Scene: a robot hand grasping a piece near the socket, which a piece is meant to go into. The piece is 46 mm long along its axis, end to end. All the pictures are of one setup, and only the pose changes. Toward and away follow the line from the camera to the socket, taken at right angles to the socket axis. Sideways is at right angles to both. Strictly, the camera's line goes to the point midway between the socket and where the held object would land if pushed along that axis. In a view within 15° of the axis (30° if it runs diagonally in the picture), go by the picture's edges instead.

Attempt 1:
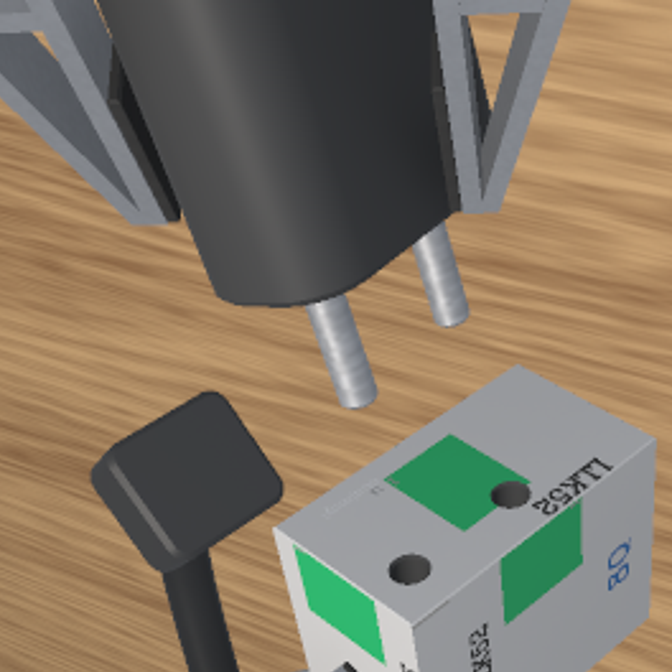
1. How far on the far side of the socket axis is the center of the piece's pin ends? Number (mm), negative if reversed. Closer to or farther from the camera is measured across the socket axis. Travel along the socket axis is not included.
-3.1

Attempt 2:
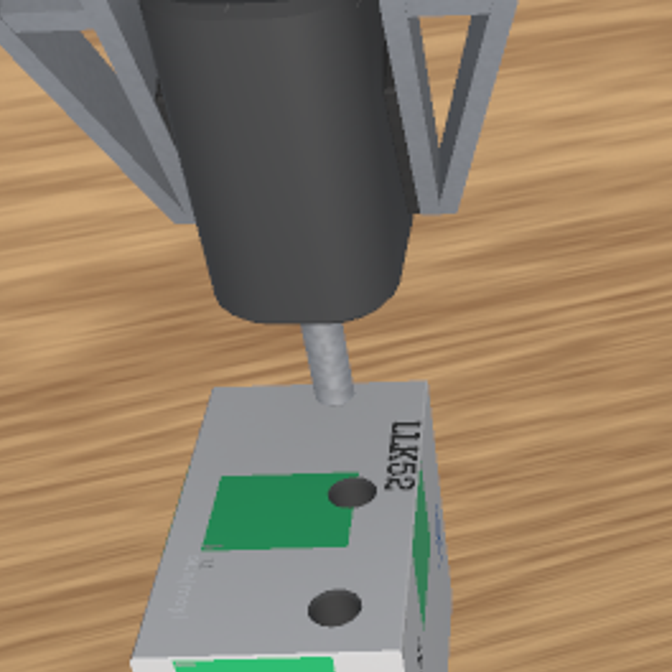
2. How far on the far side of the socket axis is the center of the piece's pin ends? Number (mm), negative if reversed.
23.3

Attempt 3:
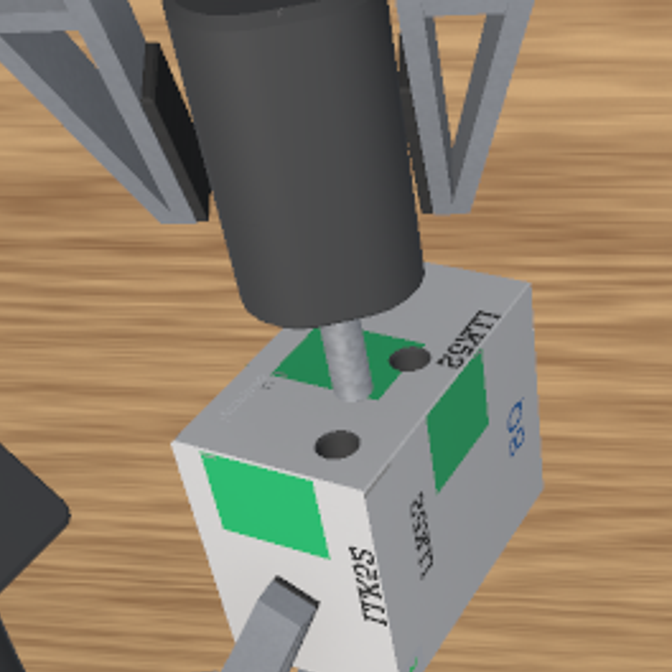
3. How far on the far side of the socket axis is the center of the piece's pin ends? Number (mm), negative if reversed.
-4.8

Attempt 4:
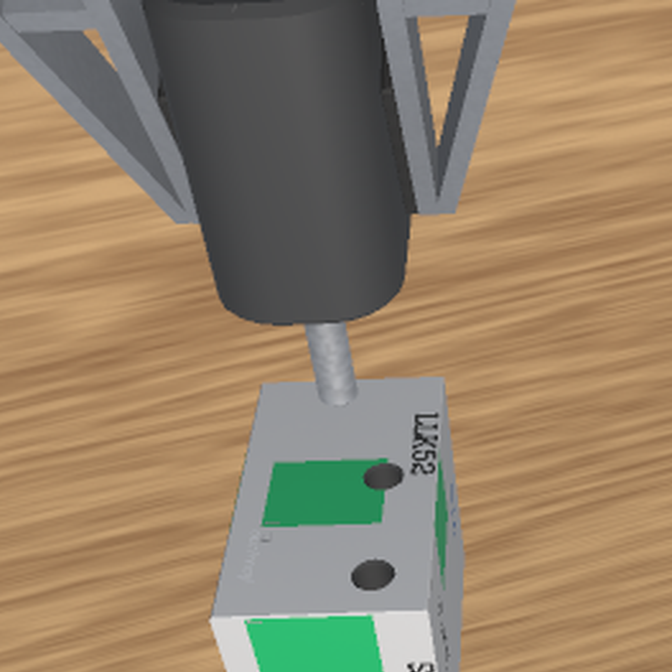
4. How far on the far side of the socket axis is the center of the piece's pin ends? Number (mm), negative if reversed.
-0.1

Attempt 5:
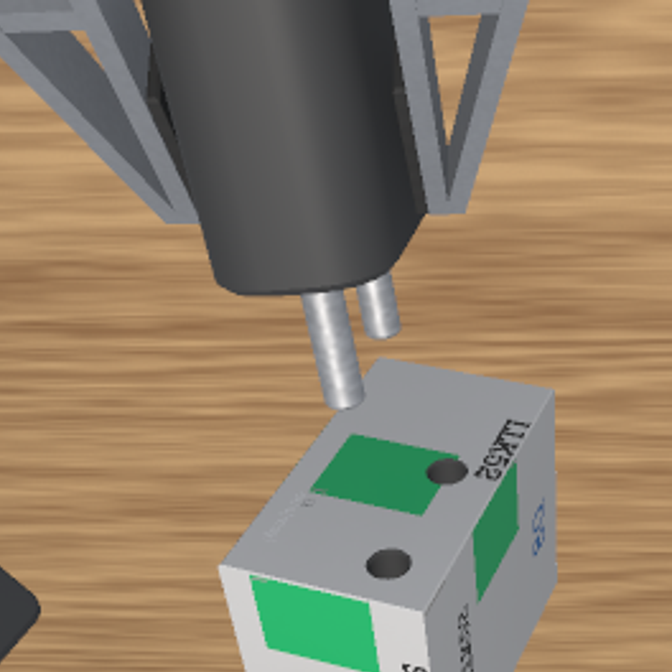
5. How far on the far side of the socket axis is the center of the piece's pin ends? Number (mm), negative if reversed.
-0.7

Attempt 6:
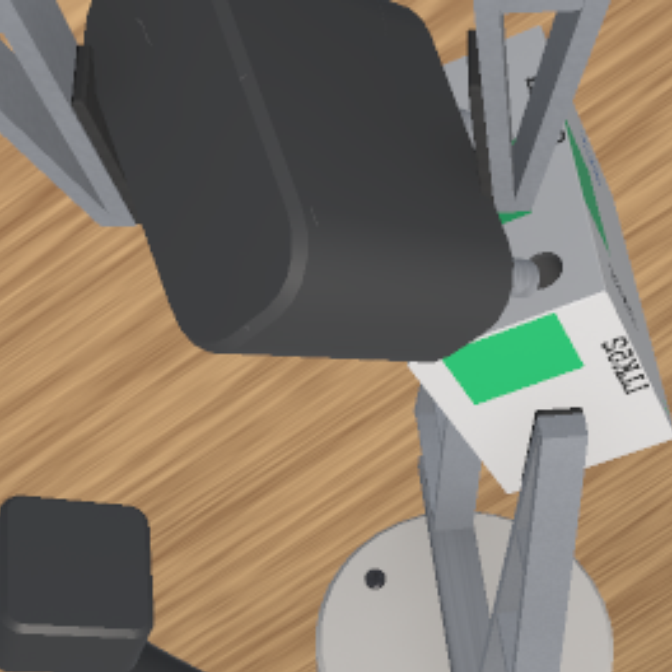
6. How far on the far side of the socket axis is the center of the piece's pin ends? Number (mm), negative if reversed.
-10.8

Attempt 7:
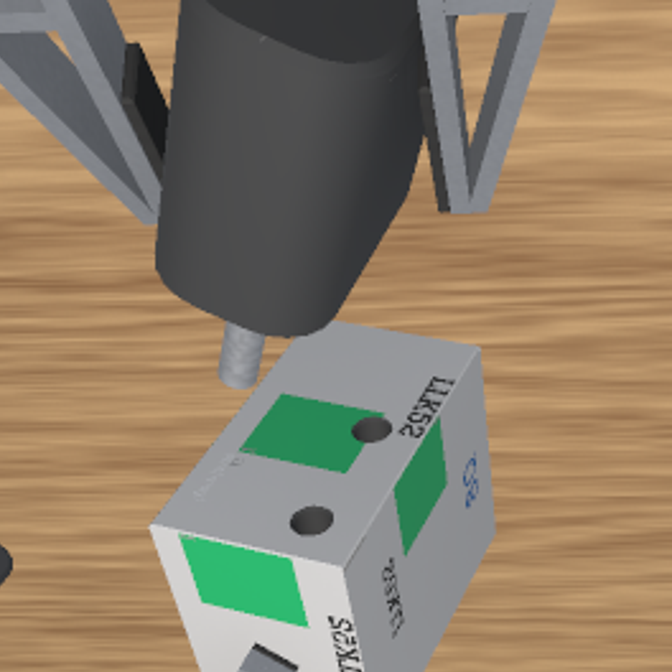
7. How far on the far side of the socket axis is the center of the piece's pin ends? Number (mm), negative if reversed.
-1.3

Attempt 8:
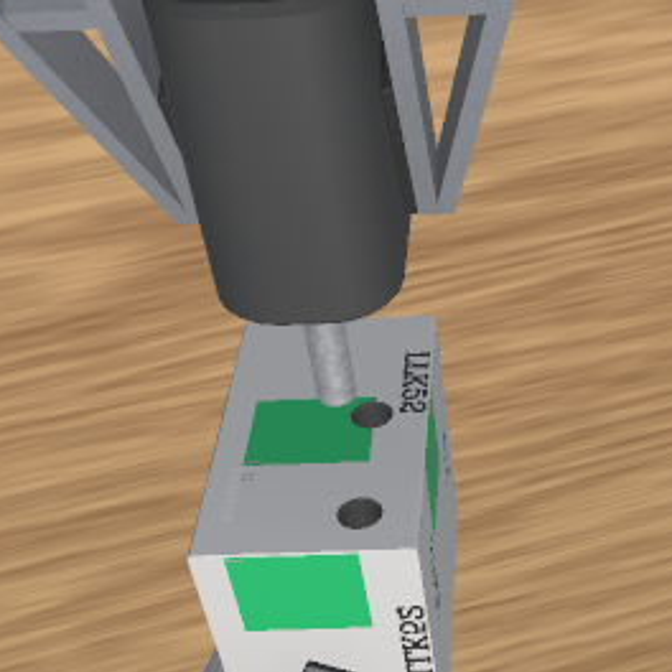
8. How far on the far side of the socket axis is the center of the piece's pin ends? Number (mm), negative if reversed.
0.0
